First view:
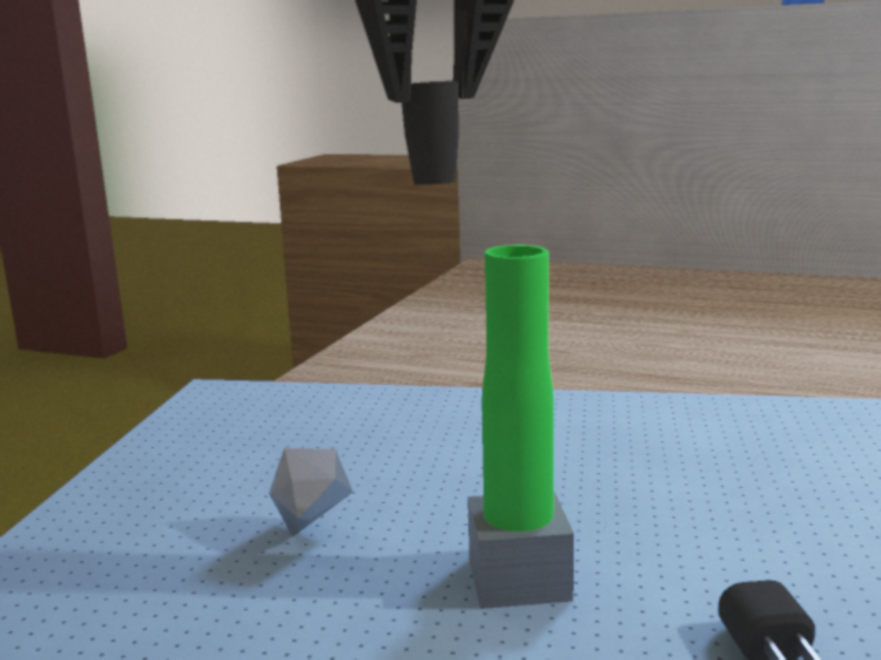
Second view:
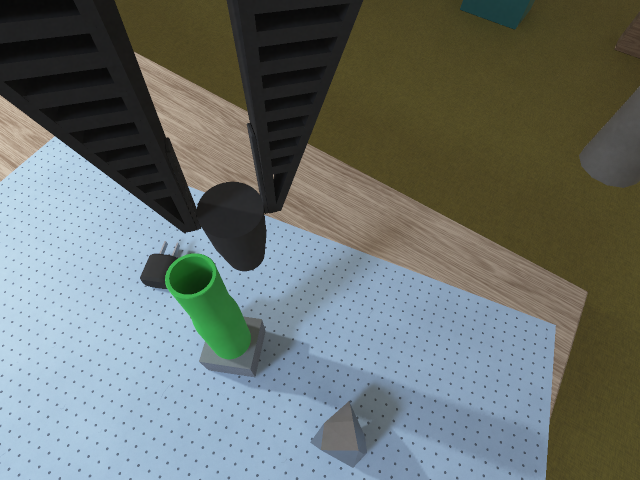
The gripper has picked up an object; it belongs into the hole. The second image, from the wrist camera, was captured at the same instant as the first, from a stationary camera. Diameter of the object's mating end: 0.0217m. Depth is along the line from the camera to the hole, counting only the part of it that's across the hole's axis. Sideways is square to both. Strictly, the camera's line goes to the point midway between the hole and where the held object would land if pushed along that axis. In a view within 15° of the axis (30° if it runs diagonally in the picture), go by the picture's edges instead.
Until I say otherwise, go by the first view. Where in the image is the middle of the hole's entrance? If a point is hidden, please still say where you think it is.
(516, 251)
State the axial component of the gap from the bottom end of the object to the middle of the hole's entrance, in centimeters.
2.96
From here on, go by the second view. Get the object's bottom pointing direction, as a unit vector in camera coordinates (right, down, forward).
[-0.06, 0.42, 0.90]
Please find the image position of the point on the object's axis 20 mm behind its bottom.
(238, 233)
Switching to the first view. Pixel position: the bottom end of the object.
(434, 183)
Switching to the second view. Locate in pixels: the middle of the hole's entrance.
(191, 274)
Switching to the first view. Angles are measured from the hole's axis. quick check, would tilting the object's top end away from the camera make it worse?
yes
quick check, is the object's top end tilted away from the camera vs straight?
yes
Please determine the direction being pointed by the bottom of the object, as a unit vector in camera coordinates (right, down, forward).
[0.06, 0.98, 0.20]
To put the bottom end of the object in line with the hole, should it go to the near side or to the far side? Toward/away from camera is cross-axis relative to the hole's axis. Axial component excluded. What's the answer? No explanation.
far side
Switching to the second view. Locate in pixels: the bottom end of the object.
(245, 253)
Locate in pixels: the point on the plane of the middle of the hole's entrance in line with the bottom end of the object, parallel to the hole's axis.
(253, 281)
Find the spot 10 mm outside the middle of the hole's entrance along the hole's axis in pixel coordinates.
(185, 266)
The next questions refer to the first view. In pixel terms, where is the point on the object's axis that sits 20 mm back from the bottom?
(431, 132)
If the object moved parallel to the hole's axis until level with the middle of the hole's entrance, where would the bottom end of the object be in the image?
(437, 256)
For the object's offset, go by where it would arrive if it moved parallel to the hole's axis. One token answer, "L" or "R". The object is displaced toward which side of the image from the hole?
L
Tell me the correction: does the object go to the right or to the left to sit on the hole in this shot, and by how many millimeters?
To the right, 32.4 millimeters
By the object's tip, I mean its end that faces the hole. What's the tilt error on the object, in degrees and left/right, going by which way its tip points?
2° right
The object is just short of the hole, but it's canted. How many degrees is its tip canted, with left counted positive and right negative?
-2°
